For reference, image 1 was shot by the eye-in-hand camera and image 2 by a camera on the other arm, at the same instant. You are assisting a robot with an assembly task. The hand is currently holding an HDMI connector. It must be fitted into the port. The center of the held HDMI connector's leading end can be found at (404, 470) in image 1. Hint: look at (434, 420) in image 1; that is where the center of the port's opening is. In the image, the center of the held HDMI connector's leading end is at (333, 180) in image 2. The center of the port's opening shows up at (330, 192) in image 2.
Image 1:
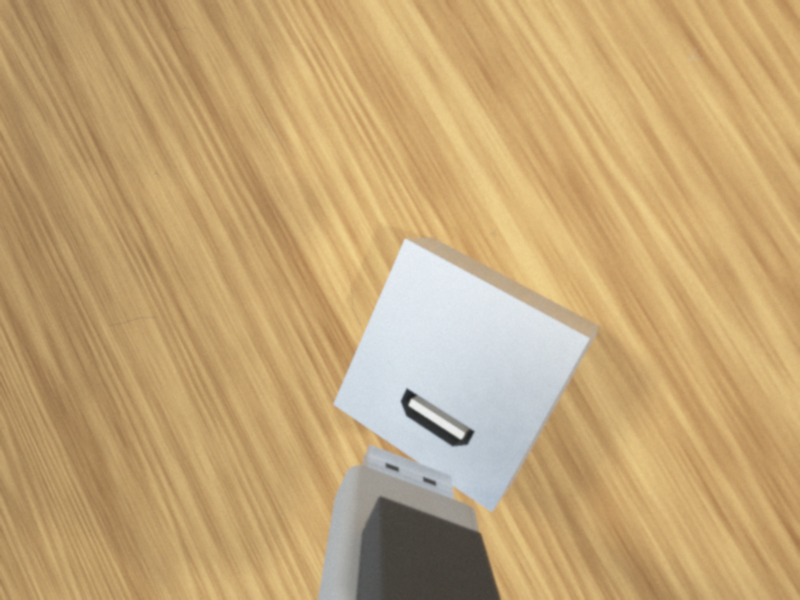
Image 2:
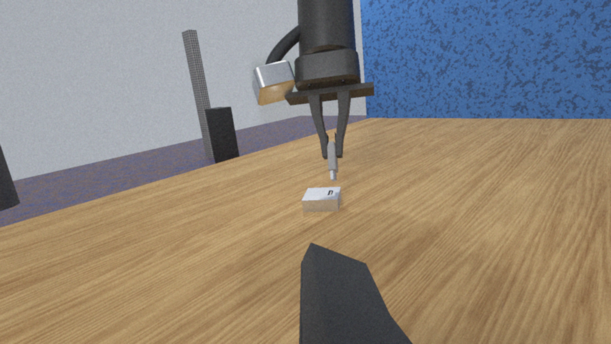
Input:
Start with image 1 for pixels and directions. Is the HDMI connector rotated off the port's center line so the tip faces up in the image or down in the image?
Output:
up
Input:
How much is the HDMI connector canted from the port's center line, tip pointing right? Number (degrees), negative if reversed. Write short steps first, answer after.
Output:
Tip at (404, 470)
10 mm back along its center line: (405, 509)
If it were straight, that would be at (375, 495)
The difference has a component of 26.8 px right
At about 6.35 px/mm, that's 26.8 / 6.35 = 4.2 mm
Its tail end leans asin(4.2 / 10) = 25° that way, so its tip points left
Answer: -25
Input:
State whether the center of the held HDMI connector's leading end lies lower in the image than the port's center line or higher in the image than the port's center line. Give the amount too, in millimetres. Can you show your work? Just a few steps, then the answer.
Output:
Tip at (404, 470), port at (434, 420)
Gap along the axis ≈ 12.2 mm
Pushed straight in, it lands at (434, 445)
Its miss has a component of 25.6 px down in the image
Scale that way ≈ 5.46 px/mm
Offset = 25.6 / 5.46 = 4.7 mm
Answer: 4.7 mm lower
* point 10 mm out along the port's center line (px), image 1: (411, 437)
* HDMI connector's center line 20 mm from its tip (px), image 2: (332, 160)
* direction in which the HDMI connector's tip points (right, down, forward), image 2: [0.03, 0.98, -0.19]
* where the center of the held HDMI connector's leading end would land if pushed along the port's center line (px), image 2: (334, 191)
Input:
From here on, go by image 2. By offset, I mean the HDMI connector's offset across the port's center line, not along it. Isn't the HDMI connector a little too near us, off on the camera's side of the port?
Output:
No
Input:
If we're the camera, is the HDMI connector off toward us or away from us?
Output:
away from us
